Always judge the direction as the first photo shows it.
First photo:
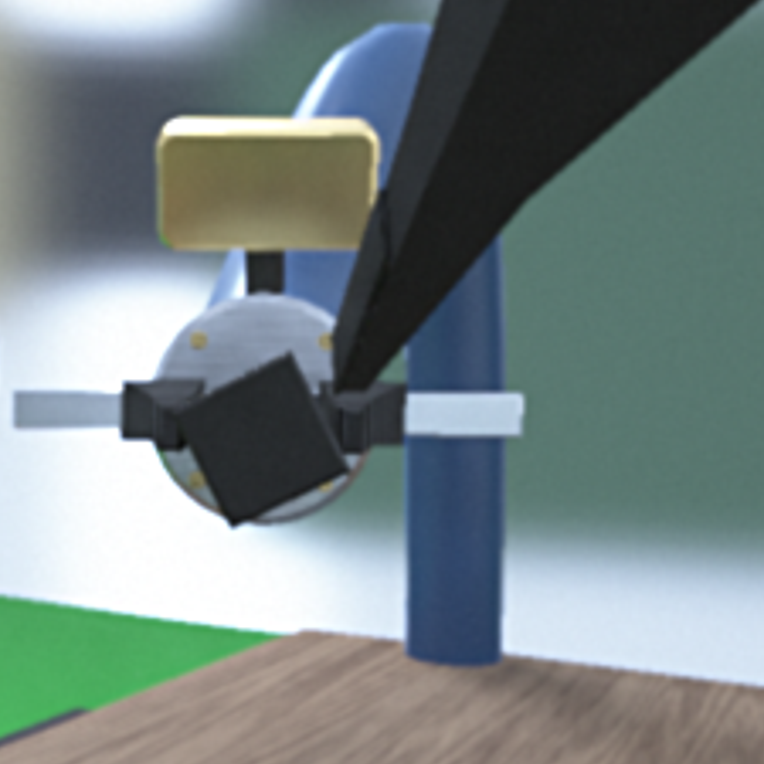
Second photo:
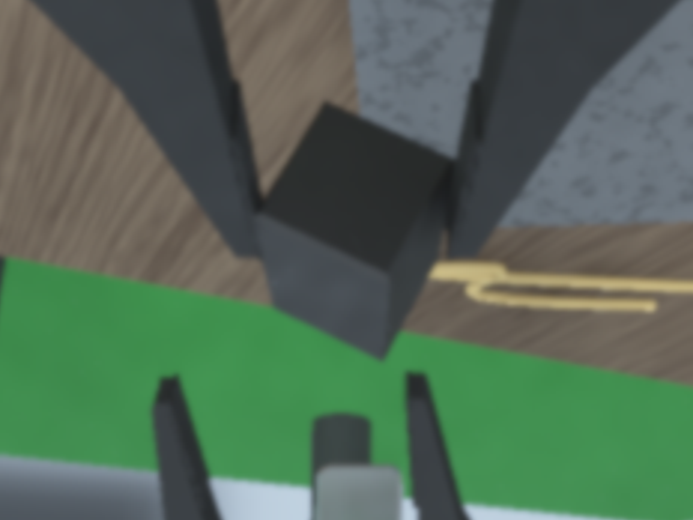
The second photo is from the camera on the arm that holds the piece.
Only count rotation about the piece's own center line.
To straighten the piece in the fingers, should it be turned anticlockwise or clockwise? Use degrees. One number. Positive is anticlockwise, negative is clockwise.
-28

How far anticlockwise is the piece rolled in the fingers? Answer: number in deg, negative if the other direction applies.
+28
